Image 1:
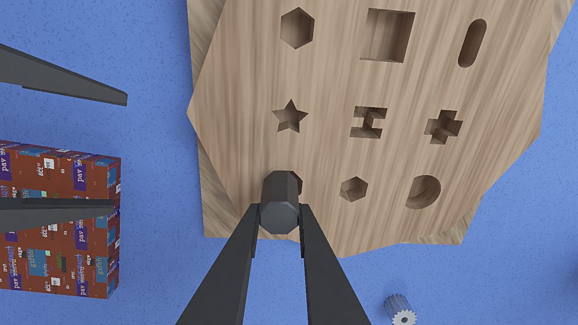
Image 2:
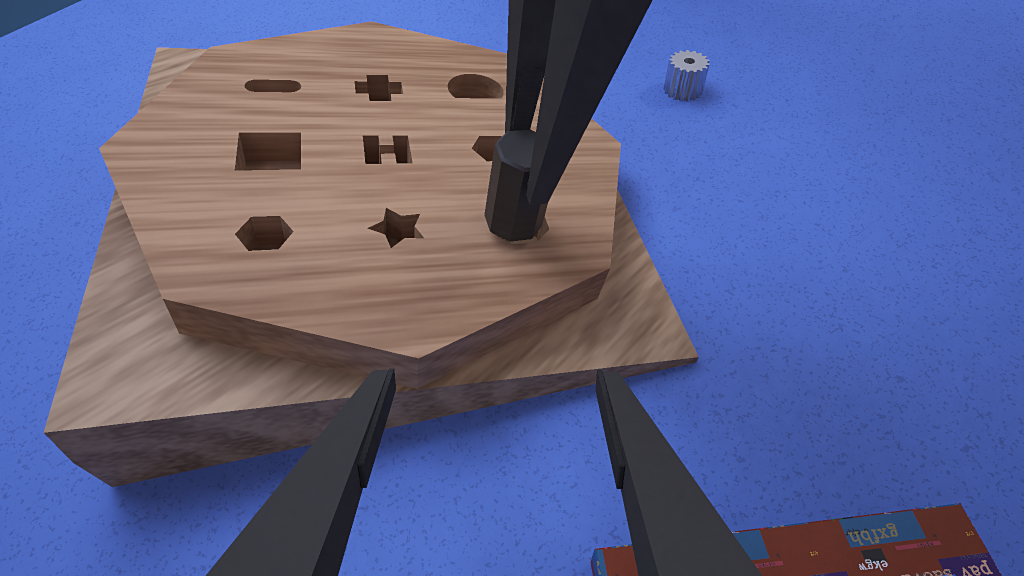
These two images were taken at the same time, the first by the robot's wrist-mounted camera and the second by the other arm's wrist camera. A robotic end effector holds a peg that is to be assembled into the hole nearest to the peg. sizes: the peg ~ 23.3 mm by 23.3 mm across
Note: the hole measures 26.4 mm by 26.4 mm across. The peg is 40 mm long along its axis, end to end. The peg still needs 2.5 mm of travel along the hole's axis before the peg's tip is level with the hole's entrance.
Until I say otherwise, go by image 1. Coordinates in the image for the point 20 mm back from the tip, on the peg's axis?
(279, 200)

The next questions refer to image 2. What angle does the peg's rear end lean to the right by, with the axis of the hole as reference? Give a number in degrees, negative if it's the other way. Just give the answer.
-0.2

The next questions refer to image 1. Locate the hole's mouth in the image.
(284, 186)

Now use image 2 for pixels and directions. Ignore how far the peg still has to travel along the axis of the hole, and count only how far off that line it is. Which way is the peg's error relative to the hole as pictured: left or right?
Left

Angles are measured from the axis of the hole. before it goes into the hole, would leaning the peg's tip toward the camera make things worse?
no

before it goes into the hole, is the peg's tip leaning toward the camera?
no

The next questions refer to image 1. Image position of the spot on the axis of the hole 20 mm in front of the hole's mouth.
(284, 202)

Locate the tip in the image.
(280, 184)

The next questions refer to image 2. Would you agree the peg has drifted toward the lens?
Yes

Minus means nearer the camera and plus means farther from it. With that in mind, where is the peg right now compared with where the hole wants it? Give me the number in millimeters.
-4 mm

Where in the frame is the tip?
(512, 222)

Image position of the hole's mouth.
(517, 221)

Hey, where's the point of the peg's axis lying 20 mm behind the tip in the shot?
(519, 187)

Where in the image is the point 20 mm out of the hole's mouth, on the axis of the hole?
(525, 186)

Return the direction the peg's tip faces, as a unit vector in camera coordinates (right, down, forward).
[-0.15, 0.61, 0.78]

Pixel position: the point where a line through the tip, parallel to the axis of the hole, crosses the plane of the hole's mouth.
(512, 226)

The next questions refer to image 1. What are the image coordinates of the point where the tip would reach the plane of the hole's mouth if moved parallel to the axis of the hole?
(280, 182)
